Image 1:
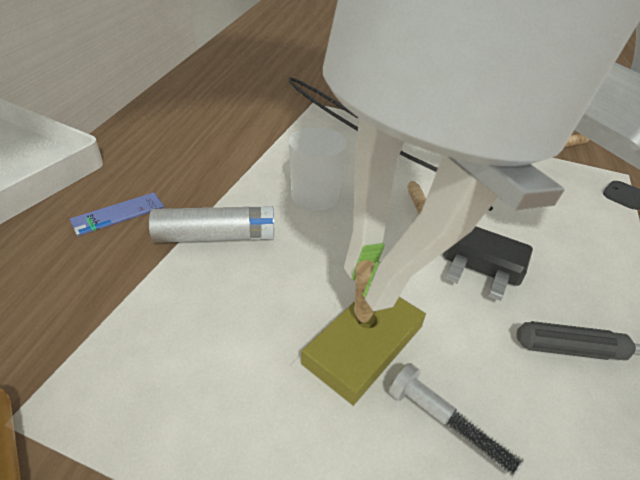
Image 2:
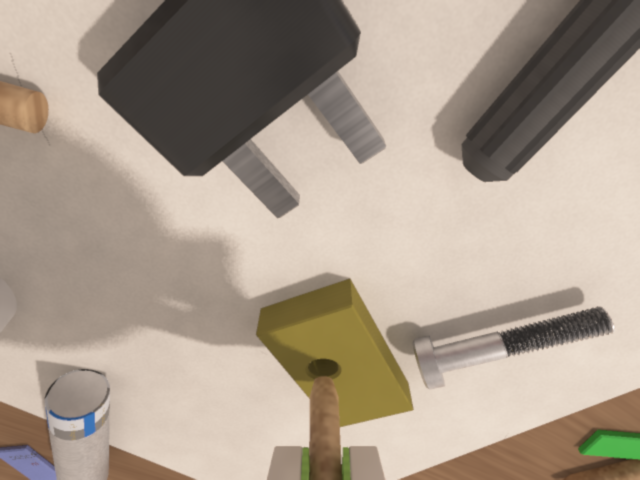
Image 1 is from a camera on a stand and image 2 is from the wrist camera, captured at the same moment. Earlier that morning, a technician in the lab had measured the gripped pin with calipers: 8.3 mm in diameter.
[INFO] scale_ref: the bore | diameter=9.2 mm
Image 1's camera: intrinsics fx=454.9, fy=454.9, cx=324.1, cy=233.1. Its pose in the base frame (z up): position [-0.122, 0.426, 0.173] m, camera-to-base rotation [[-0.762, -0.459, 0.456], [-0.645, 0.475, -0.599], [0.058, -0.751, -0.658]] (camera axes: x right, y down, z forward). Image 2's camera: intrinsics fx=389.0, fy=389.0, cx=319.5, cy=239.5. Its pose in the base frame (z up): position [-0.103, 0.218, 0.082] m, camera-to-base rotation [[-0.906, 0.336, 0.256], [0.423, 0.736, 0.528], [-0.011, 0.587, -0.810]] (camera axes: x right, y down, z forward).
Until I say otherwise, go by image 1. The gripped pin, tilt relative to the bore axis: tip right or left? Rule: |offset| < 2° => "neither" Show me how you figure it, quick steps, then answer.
Tip at (363, 317)
30 mm back along its center line: (366, 273)
If it were straight, that would be at (372, 270)
The difference has a component of 5.1 px left
At about 2.51 px/mm, that's 5.1 / 2.51 = 2.0 mm
Its tail end leans asin(2.0 / 30) = 4° that way, so its tip points right
So: right
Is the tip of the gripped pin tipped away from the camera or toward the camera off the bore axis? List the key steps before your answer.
Tip at (363, 317)
30 mm back along its center line: (366, 273)
If it were straight, that would be at (372, 270)
The difference has a component of 4.5 px toward the camera
At about 1.77 px/mm, that's 4.5 / 1.77 = 2.5 mm
Its tail end leans asin(2.5 / 30) = 5° that way, so its tip points away from the camera
So: away
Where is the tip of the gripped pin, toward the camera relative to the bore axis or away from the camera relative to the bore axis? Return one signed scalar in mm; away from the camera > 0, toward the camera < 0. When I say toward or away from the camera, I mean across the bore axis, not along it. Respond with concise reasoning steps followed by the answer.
Image 1: tip at (363, 317), bore at (367, 318)
Image 2: tip at (323, 381), bore at (323, 370)
Let g be the gap along the axis, d the offset away from image 1's camera, and s the offset to the right in image 1
s ≈ -1.8 mm
In image 1 it looks 0.3 mm out along the axis: 0.63 g + 0.78 d + 0.01 s = 0.3
In image 2 it looks 3.1 mm out along the axis: 0.81 g - 0.35 d - 0.46 s = 3.1
Solving: g = 2.2 mm, d = -1.4 mm
So: -1.4
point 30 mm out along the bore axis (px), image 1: (376, 272)
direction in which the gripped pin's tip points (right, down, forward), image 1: [0.03, 0.71, 0.71]
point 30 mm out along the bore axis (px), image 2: (322, 479)
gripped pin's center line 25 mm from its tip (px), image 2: (325, 475)
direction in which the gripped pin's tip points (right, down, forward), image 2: [-0.02, -0.67, 0.74]
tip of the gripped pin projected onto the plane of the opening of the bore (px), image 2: (323, 374)
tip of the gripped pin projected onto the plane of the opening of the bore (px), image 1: (363, 320)
